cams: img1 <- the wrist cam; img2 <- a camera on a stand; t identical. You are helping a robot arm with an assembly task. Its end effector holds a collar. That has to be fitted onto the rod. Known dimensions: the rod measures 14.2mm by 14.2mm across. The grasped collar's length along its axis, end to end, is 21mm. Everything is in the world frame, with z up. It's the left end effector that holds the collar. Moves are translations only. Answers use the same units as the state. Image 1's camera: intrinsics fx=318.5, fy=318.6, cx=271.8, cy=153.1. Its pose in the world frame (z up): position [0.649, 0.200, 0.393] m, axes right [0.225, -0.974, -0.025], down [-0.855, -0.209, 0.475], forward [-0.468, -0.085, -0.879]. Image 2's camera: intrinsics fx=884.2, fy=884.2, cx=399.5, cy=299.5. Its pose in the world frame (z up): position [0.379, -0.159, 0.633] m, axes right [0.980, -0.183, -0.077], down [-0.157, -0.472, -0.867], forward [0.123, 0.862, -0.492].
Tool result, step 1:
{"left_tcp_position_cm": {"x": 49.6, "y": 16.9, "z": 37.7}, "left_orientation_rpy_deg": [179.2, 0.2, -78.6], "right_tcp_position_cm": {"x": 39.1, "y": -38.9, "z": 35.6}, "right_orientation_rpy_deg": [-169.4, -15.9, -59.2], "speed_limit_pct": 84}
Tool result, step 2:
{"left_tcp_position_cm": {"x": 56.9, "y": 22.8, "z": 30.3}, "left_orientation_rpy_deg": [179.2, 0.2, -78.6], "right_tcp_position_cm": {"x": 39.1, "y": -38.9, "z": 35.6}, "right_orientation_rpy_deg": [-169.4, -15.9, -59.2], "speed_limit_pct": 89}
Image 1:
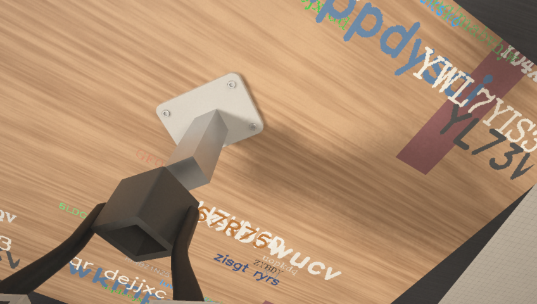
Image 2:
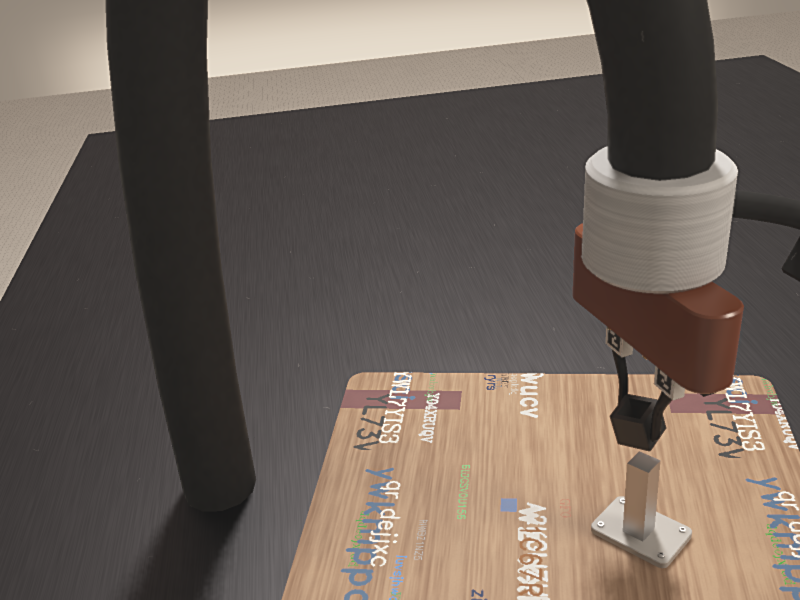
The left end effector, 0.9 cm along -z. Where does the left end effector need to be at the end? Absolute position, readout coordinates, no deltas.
{"x": 56.9, "y": 22.8, "z": 29.4}
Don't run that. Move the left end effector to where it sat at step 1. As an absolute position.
{"x": 49.6, "y": 16.9, "z": 37.7}
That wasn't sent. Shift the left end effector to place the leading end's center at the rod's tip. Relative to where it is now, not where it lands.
{"x": -0.1, "y": -0.6, "z": -1.5}
